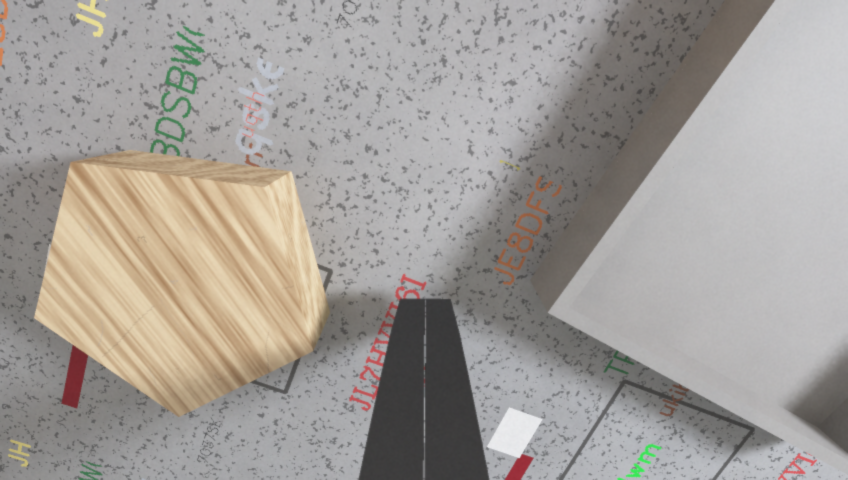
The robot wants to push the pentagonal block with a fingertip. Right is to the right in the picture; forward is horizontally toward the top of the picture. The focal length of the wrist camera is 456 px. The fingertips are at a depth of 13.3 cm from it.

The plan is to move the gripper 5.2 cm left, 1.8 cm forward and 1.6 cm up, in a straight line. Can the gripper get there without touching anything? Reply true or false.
false

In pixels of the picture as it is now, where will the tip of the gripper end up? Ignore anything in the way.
(213, 277)
